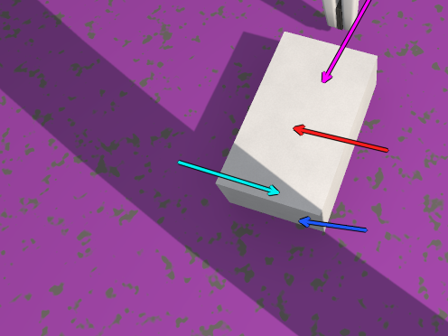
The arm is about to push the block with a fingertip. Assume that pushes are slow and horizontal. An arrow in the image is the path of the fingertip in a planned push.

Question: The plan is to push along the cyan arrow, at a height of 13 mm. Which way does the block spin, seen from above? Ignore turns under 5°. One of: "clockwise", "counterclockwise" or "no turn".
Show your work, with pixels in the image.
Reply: The push goes from [179, 162] to [277, 192].
In the image, it goes mostly right.
The center of mass is at [303, 128].
The push's line passes below the center of mass.
Pushing right, below the center of mass, turns it counterclockwise.
Answer: counterclockwise
